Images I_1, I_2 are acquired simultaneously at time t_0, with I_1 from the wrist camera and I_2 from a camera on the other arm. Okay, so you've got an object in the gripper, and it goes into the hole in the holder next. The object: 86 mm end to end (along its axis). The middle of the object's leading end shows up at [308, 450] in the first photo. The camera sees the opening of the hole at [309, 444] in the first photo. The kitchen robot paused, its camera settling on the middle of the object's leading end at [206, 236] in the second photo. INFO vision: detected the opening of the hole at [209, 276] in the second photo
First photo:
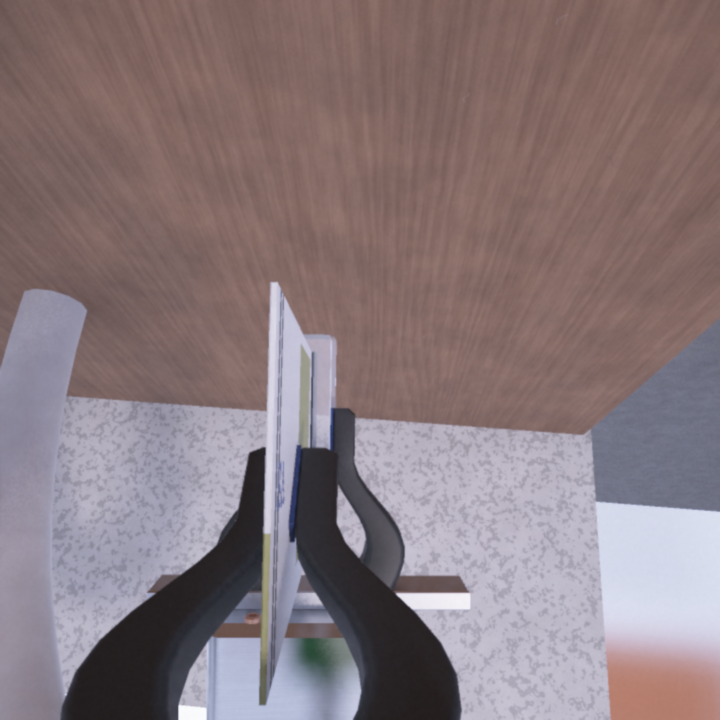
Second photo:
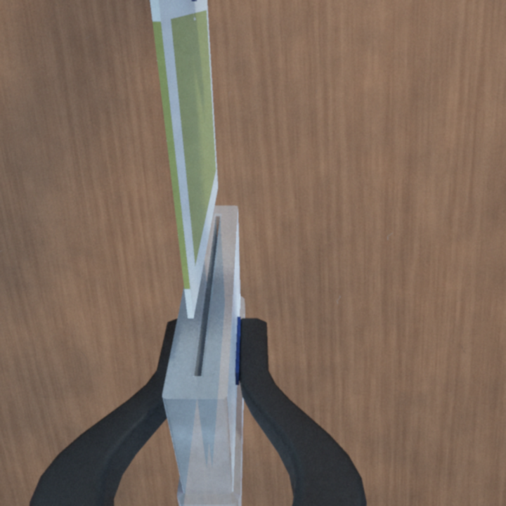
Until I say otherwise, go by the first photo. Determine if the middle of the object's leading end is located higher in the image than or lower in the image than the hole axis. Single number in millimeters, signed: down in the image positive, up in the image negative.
0.1
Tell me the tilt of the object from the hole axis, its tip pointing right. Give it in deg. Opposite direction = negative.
0.5
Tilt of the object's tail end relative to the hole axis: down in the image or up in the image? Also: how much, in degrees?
Up, 5.5°
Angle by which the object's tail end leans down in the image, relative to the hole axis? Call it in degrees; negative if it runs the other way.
-5.5
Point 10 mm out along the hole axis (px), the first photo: [308, 449]
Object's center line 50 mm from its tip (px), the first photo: [292, 464]
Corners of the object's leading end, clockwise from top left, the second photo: [214, 189], [217, 189], [194, 313], [189, 313]
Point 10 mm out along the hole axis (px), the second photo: [207, 241]
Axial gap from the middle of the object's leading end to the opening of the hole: 11.2 mm
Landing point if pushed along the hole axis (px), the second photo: [210, 276]
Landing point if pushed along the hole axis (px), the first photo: [310, 444]
